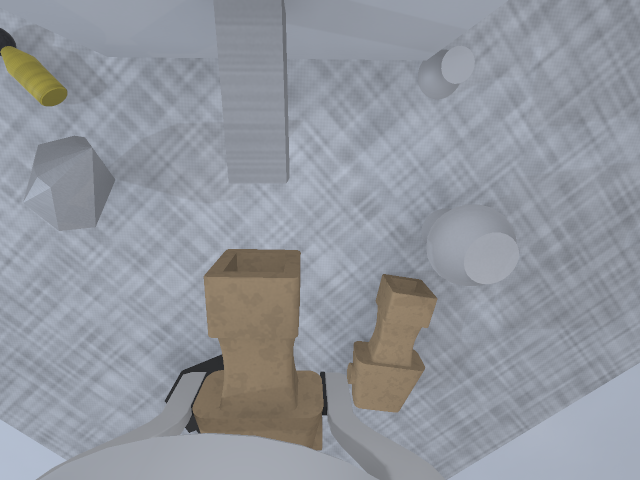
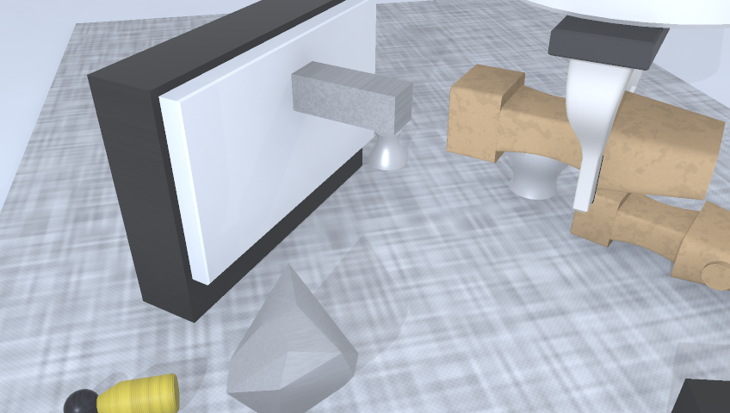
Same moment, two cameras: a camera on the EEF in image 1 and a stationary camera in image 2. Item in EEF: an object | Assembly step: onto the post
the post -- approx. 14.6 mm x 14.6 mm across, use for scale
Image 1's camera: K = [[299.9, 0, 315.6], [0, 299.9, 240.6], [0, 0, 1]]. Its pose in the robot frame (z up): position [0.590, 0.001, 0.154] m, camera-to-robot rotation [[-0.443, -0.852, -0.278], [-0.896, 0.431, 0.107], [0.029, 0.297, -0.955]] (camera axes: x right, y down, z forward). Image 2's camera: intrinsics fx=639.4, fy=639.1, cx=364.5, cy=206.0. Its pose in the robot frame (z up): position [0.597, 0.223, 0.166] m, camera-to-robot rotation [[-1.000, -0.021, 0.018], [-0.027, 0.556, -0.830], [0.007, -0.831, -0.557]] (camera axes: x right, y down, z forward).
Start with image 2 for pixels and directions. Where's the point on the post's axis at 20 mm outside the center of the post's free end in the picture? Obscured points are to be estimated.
x=456, y=120
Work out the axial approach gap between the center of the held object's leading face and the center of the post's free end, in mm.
21.7
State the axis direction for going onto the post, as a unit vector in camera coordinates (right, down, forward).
[-0.88, -0.27, 0.39]
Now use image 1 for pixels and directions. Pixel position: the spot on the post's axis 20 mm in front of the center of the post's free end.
x=265, y=248
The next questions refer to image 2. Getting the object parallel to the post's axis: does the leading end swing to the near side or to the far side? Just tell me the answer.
Near side
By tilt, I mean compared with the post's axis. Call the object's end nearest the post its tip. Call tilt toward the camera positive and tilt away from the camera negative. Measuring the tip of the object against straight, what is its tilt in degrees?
-2.0°
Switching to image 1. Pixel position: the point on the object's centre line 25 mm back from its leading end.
x=260, y=339
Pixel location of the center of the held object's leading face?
x=258, y=261
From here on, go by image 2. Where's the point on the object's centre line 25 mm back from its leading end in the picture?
x=535, y=122
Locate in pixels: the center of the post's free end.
x=403, y=108
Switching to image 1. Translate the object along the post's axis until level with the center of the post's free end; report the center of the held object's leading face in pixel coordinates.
x=253, y=182
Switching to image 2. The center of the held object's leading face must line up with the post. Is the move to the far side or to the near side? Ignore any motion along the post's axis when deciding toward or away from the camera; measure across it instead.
Far side
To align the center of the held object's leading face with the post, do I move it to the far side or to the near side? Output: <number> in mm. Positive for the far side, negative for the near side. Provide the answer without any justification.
3.8
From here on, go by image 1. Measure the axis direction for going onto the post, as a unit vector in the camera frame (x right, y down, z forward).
[0.00, -0.95, -0.30]
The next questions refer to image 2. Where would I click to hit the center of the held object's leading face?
x=461, y=107
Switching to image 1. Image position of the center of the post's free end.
x=261, y=180
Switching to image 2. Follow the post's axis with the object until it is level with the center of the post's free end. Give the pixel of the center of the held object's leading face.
x=402, y=94
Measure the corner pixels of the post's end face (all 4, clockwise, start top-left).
x=395, y=97, x=413, y=82, x=411, y=119, x=393, y=135
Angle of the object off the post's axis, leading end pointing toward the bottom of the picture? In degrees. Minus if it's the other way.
0.6
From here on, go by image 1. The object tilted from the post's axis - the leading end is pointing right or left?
Right
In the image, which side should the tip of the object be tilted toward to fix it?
Left
